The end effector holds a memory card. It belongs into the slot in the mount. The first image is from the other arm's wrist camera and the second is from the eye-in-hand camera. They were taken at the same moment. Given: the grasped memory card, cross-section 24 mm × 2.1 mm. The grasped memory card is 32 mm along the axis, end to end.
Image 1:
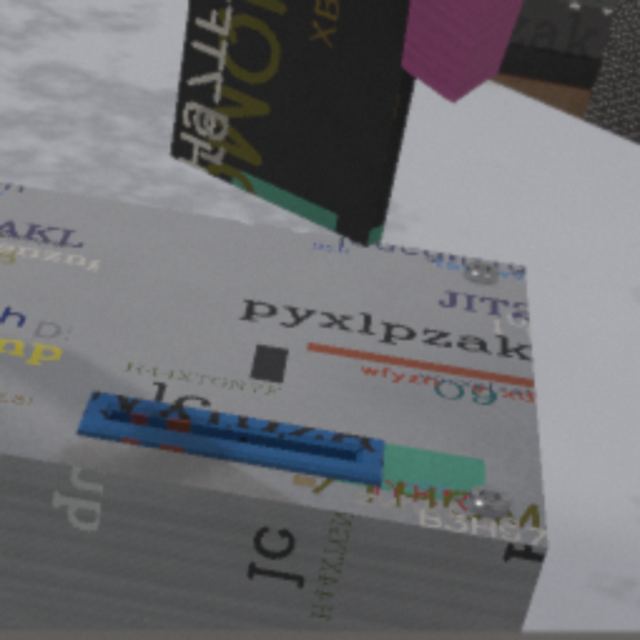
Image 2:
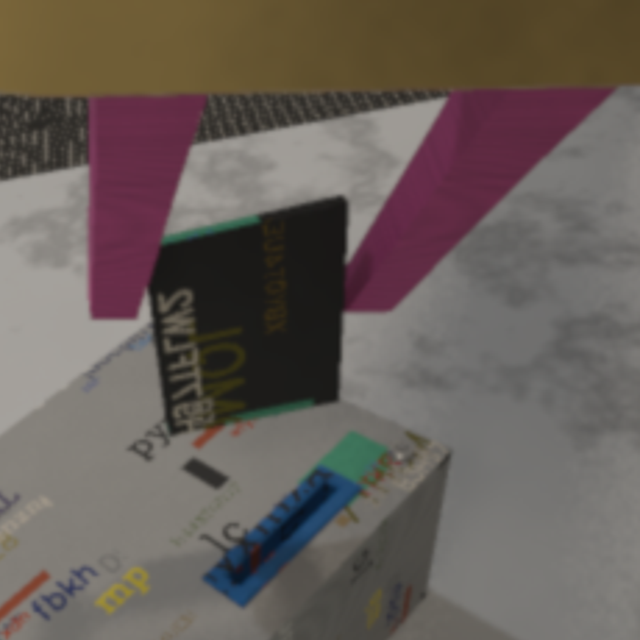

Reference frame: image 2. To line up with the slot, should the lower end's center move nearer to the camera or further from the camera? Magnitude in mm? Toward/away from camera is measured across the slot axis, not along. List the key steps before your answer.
Image 2: lower end at (251, 415), slot at (284, 529)
Image 1: lower end at (271, 198), slot at (233, 432)
Let g be the gap along the axis, d the offset away from image 2's camera, and s the offset to the right in image 2
s ≈ -4.2 mm
In image 2 it looks 15.8 mm out along the axis: 0.62 g + 0.78 d + 0.02 s = 15.8
In image 1 it looks 21.5 mm out along the axis: 0.87 g + 0.3 d - 0.4 s = 21.5
Solving: g = 21.7 mm, d = 3.1 mm
Answer: nearer, 3.1 mm
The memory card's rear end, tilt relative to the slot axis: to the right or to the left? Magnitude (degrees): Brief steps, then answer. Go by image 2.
Lower end at (251, 415)
30 mm back along its center line: (243, 235)
If it were straight, that would be at (243, 235)
The difference has a component of 0.0 px to the right
At about 8.77 px/mm, that's 0.0 / 8.77 = 0.0 mm
Its rear end leans asin(0.0 / 30) = 0° that way
Answer: 0°
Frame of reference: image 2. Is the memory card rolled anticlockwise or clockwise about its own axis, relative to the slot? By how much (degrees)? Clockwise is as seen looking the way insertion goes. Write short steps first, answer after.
Across its lower end, its midline runs from (167, 433) to (336, 397)
Matched to the slot, that would run from (195, 464) to (303, 370)
So it's rolled about 36° clockwise
Answer: clockwise, 36°
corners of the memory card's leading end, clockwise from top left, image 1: (169, 157), (184, 153), (381, 243), (366, 248)
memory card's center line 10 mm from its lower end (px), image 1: (289, 90)
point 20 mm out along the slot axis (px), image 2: (283, 439)
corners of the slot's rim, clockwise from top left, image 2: (226, 574), (324, 479), (338, 486), (239, 583)
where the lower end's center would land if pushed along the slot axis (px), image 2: (255, 513)
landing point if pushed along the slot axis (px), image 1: (236, 406)
